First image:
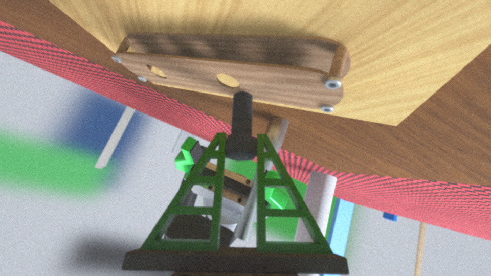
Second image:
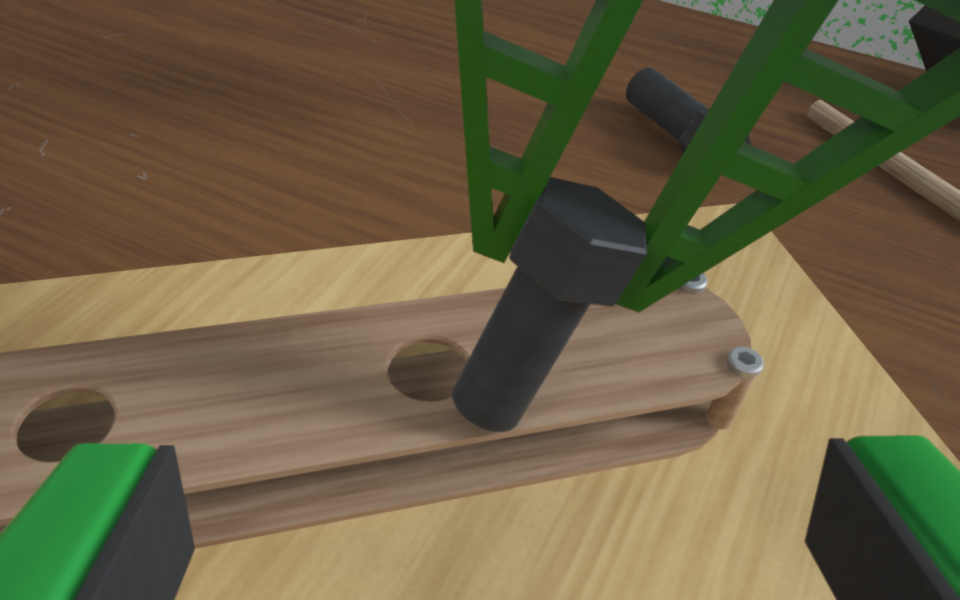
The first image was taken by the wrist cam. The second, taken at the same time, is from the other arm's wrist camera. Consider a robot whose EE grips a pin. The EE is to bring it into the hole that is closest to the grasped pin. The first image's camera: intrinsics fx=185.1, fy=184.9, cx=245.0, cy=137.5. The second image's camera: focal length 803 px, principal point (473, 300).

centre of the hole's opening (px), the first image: (227, 82)
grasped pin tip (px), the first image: (242, 97)
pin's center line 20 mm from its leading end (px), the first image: (241, 126)
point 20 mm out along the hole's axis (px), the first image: (214, 112)
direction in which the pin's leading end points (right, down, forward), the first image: [0.02, -0.92, 0.40]
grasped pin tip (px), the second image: (486, 404)
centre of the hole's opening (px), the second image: (429, 367)
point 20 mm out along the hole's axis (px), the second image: (434, 282)
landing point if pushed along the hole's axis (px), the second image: (485, 412)
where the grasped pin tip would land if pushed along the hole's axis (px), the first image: (244, 94)

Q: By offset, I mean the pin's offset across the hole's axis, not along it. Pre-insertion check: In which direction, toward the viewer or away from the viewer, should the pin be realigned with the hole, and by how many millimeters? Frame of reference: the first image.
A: Toward the viewer, 6 mm

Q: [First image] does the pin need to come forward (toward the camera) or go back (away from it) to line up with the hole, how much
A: forward, 6 mm

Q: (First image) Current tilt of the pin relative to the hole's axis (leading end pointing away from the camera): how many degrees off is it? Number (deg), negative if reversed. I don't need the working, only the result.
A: 14

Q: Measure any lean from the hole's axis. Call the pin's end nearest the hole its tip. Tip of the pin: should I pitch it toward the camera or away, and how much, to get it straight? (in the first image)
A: Toward, 14°

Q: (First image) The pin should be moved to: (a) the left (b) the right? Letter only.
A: a

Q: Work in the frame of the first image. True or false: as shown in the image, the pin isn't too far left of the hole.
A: True

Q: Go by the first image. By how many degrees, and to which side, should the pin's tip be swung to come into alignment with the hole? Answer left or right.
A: 15 degrees, right

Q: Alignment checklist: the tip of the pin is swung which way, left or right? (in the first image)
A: left

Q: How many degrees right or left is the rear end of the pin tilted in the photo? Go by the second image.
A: 18° right.
